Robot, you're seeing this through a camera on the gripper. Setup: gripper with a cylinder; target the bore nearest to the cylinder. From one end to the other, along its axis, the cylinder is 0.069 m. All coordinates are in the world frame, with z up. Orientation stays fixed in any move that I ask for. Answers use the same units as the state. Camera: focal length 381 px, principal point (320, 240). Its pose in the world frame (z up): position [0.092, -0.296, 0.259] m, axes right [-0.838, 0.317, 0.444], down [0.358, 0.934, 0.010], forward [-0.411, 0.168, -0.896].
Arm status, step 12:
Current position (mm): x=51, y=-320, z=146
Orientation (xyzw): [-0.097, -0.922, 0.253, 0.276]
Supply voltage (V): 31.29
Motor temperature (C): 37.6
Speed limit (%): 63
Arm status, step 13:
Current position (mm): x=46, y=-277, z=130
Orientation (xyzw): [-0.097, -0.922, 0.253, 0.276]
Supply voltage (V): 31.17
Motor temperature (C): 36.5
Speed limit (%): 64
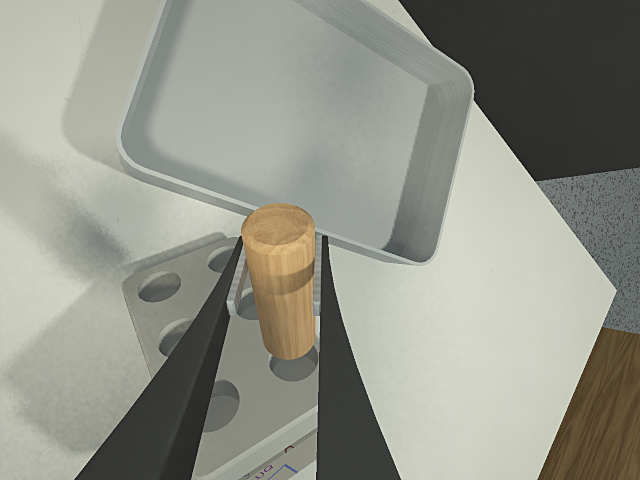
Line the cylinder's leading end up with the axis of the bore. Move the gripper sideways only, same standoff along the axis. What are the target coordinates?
x=44, y=-278, z=129
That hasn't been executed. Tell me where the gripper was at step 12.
x=51, y=-320, z=146
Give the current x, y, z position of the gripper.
x=46, y=-277, z=130
